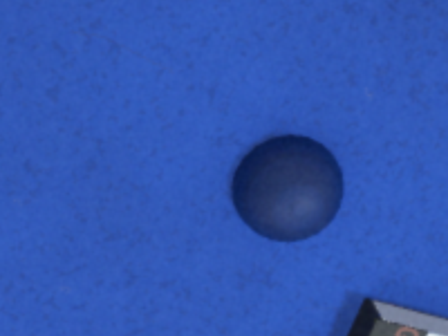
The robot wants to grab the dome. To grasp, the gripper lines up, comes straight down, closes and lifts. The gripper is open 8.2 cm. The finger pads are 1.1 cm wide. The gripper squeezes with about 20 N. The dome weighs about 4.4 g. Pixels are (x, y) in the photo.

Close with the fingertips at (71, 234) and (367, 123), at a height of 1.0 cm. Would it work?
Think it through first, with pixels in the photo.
Way in: clear.
The fingers overlap it by 0.3 cm from their tips.
They meet a corner or a slope.
That's too steep for friction to hold.
Answer: No
